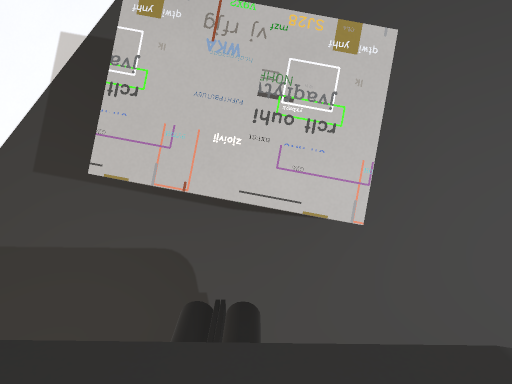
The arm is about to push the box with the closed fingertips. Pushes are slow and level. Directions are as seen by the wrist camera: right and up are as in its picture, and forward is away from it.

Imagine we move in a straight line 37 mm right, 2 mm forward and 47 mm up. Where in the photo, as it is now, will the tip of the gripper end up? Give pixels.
(350, 155)

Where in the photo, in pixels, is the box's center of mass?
(246, 120)

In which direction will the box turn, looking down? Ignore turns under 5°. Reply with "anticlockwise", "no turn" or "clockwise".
anticlockwise

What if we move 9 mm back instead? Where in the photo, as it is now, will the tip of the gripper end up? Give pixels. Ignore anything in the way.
(217, 333)

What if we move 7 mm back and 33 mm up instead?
(218, 206)

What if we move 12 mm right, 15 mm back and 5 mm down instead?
(262, 360)

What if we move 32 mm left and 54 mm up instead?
(106, 130)

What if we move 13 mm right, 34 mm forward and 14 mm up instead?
(264, 256)

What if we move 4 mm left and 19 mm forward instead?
(213, 303)

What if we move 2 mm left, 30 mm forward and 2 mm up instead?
(222, 289)
